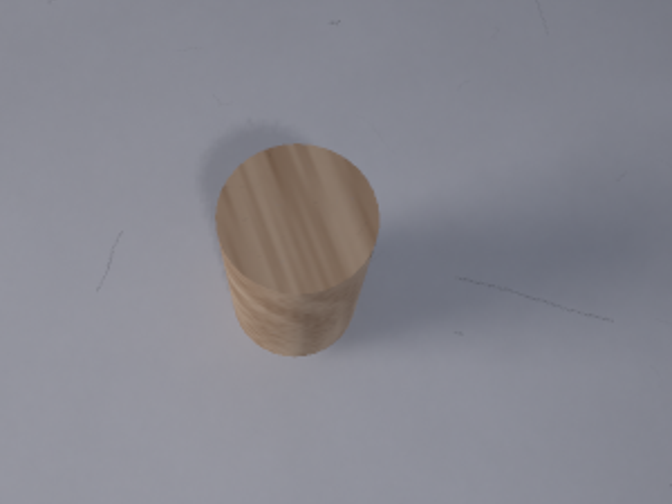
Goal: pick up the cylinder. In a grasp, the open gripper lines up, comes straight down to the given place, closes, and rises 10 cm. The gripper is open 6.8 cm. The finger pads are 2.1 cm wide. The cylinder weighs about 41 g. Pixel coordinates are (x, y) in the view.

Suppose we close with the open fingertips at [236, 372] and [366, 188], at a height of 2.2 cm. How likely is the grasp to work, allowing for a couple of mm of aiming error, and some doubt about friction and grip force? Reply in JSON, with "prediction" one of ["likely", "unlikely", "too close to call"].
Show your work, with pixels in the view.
Way in: clear.
The fingers overlap it by 3.4 cm from their tips.
Width at the pads: 3.8 cm
Once gripped, the pads press on it head-on.
Weight: about 41 g
Center of mass: [295, 263], 0.3 cm horizontally from the middle of where it's gripped
The pads can hold that.
Answer: {"prediction": "likely"}
